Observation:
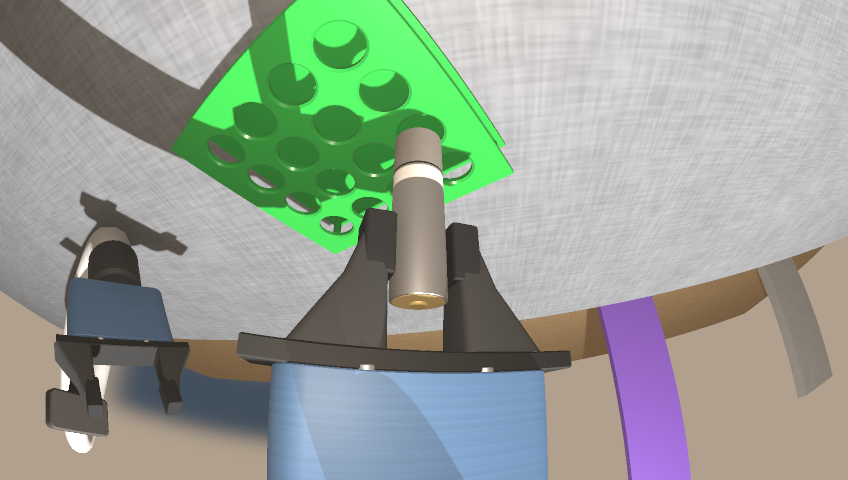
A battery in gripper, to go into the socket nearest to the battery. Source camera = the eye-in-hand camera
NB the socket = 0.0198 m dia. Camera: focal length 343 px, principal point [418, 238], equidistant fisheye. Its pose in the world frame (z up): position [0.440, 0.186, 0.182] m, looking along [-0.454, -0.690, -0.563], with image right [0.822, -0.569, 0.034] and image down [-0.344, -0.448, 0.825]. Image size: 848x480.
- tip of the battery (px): [418, 142]
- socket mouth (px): [421, 134]
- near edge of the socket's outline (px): [420, 115]
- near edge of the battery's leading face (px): [416, 126]
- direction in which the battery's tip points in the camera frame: [0.00, -0.89, 0.45]
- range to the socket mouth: 15.0 cm
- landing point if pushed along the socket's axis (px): [417, 126]

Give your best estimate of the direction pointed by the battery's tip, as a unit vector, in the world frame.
[0.10, 0.09, -0.99]

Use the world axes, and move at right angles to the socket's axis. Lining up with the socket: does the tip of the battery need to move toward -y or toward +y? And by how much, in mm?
4.5 mm -y

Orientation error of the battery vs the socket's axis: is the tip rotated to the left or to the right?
right

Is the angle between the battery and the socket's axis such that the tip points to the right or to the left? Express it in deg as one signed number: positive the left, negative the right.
-2

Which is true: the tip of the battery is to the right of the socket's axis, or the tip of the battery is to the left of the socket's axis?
left

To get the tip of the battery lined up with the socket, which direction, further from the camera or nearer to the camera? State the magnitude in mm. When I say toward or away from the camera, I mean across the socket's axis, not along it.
4.3 mm further

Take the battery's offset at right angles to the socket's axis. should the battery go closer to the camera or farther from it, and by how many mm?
farther from the camera, 4.3 mm

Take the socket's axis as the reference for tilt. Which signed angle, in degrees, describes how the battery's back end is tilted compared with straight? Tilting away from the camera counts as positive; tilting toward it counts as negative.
+7°

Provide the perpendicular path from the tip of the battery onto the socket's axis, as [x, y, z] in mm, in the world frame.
[-0.9, -4.5, 0.0]
